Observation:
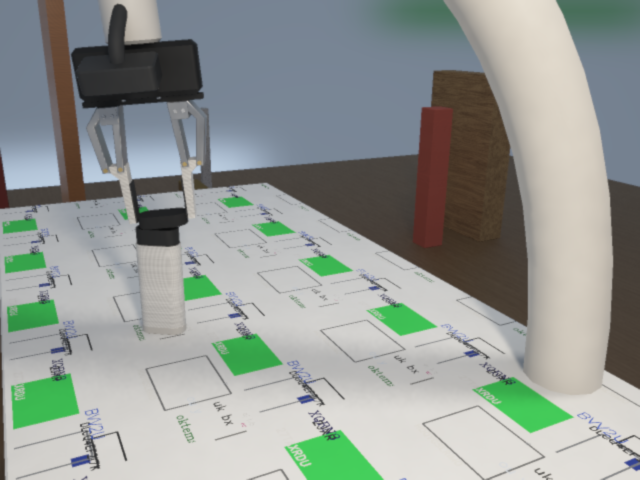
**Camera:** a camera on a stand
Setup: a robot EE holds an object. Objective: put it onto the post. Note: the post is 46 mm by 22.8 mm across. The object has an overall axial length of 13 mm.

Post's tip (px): x=157, y=227
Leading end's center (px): x=164, y=224
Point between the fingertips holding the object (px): x=163, y=218
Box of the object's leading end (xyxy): [139, 219, 188, 229]
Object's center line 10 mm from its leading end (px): x=162, y=215
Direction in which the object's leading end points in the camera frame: [0.07, 0.94, 0.35]
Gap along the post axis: 0.24 cm
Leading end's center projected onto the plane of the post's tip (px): x=164, y=226

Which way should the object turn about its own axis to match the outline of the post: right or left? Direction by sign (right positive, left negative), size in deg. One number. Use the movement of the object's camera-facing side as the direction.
-12

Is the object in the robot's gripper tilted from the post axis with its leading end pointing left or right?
Right

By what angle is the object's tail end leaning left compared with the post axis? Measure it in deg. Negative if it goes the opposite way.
5

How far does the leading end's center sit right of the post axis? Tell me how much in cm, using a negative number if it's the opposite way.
0.76

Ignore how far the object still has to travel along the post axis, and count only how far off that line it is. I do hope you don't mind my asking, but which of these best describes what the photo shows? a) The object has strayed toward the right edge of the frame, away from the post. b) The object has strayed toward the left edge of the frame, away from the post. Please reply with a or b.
a

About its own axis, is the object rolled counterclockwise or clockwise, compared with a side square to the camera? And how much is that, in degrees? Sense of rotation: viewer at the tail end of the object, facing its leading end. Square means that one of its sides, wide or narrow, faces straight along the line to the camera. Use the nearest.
Clockwise, 12°

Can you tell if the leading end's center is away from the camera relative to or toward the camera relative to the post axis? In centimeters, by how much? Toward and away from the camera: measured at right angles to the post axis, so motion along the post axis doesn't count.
Can't tell exactly from this view: probably between 0.10 cm toward and 1.50 cm away. I'd look again from closer, or from another side.
